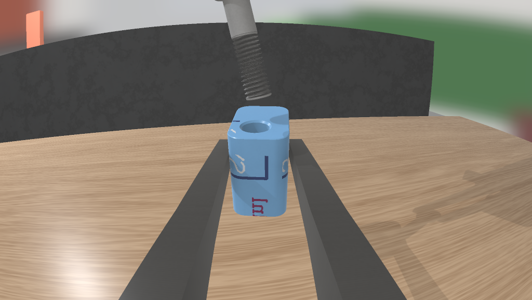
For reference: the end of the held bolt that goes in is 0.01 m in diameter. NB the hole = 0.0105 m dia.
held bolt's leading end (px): (259, 97)
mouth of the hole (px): (255, 126)
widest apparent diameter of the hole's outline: 28 px
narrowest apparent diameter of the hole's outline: 11 px
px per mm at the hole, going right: 2.7
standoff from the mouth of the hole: 10.2 mm
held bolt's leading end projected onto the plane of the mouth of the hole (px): (259, 122)
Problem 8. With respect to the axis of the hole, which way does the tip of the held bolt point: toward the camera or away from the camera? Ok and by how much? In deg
toward, 12 deg
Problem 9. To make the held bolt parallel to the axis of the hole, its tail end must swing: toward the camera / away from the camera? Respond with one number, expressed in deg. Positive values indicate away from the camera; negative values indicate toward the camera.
-12
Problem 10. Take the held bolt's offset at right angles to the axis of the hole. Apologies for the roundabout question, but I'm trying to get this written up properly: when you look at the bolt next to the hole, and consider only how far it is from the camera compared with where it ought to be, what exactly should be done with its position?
Move it closer to the camera
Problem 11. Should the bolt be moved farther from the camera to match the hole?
No
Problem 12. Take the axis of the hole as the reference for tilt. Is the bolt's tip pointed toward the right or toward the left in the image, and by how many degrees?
Toward the right, 12°
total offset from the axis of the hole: 3.5 mm
